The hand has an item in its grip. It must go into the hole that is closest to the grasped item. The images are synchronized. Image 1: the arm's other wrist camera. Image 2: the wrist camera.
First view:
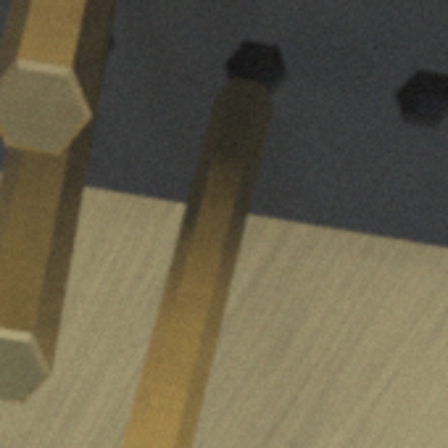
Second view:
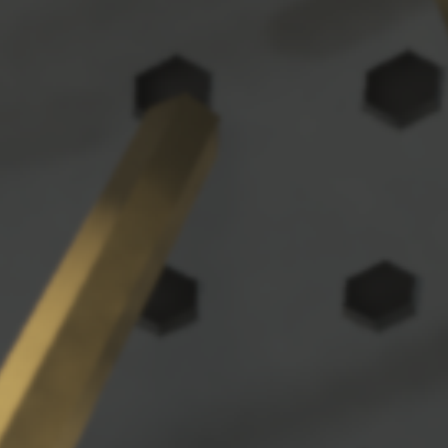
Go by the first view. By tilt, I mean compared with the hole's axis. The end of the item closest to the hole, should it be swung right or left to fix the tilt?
It should be swung left.

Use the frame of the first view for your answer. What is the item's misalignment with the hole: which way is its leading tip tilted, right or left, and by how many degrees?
Right, 8 degrees

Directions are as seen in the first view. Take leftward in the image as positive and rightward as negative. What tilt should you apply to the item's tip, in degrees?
8°

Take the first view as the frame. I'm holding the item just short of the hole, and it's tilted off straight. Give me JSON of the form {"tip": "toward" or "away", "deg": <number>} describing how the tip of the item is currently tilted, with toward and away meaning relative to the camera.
{"tip": "toward", "deg": 16}

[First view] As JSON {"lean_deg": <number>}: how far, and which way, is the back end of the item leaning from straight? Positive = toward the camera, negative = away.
{"lean_deg": -16}

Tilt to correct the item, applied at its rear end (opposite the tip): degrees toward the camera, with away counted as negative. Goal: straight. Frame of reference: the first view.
16°

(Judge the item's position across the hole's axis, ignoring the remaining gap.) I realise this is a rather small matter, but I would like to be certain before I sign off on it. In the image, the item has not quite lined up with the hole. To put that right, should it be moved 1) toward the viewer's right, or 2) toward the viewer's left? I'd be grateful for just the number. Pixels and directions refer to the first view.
1

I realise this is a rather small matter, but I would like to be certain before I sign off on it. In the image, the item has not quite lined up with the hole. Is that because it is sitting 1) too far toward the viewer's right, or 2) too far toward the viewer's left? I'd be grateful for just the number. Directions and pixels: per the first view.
2

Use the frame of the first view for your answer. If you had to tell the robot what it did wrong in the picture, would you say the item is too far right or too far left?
I'd say it's too far left.
